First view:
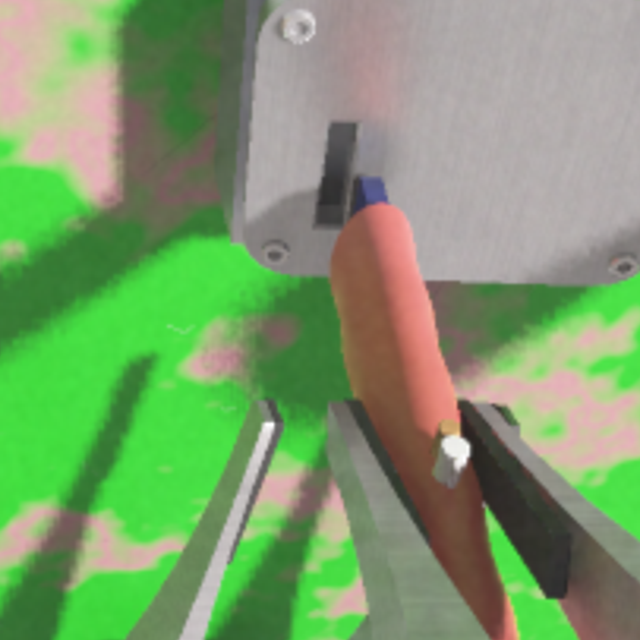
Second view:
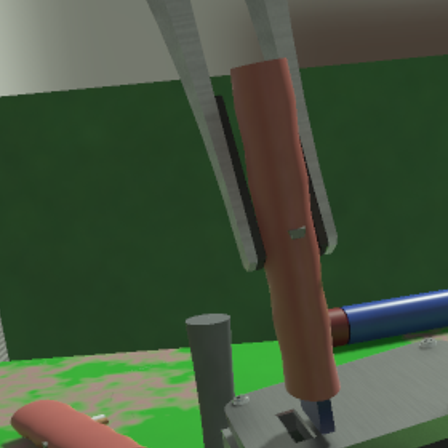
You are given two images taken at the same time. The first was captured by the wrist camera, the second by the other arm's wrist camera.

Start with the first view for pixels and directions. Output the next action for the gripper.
Tilt the held piece's tail end 3° to the left, pivoting on its tip. Move the held piece 3 mm to the left and 8 mm nearer to the camera. Then guide it straight in.
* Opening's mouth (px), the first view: (336, 177)
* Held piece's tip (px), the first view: (362, 222)
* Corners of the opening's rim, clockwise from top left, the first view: (329, 124), (358, 124), (343, 228), (316, 227)
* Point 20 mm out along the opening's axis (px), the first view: (346, 264)
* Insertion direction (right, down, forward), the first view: [0.05, -0.66, 0.75]
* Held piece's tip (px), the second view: (318, 420)
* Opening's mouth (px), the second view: (294, 425)
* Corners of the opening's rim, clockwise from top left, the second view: (277, 414), (292, 409), (314, 436), (296, 441)
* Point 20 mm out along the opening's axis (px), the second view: (276, 350)
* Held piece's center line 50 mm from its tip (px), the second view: (282, 212)
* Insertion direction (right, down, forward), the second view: [0.23, 0.91, 0.35]
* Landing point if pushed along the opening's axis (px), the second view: (320, 429)
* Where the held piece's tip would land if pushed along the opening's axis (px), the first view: (360, 213)
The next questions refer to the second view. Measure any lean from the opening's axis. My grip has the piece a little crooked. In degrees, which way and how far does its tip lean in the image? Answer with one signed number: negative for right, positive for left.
3°
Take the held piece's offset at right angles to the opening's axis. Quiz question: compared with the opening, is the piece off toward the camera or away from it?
Toward it
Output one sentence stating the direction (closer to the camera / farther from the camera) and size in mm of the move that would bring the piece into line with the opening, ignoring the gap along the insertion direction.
Move it 6 mm farther from the camera.
